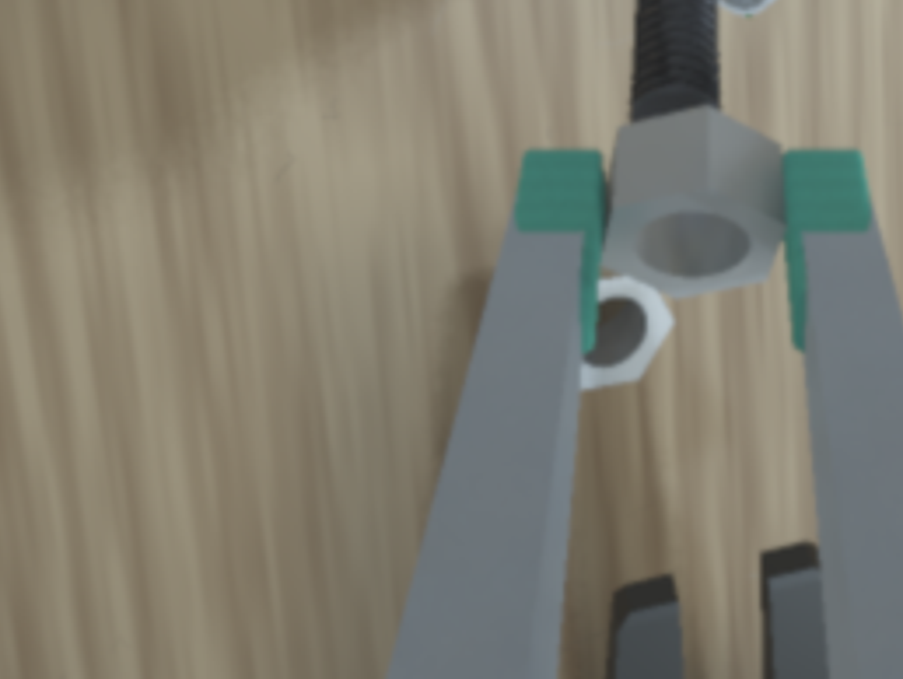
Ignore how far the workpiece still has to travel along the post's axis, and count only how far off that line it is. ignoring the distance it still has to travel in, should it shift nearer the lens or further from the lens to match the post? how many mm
further from the lens, 2.0 mm
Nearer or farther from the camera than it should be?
nearer
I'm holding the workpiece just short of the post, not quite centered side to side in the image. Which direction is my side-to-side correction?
Leftward.
